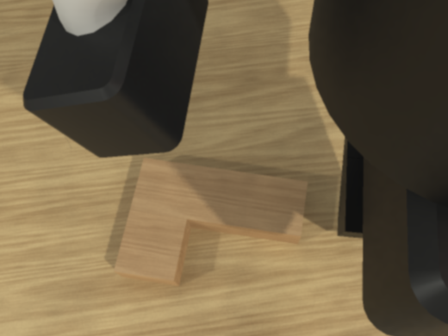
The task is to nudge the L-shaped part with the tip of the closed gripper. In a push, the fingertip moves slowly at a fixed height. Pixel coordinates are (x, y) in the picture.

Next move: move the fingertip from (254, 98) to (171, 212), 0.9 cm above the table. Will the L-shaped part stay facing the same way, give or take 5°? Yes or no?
No
